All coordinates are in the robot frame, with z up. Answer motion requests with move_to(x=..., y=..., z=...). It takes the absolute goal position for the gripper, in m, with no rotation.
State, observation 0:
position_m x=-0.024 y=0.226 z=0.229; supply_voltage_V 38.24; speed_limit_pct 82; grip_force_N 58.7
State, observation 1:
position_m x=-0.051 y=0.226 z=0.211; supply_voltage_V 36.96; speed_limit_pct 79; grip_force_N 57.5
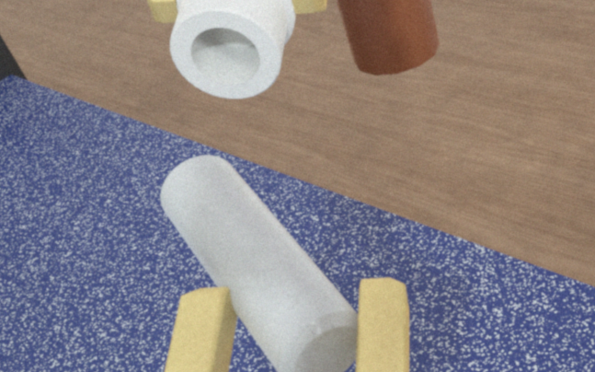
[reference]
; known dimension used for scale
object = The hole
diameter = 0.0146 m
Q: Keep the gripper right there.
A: move_to(x=-0.051, y=0.226, z=0.211)
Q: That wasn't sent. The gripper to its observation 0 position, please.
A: move_to(x=-0.024, y=0.226, z=0.229)
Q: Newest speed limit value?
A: 79%
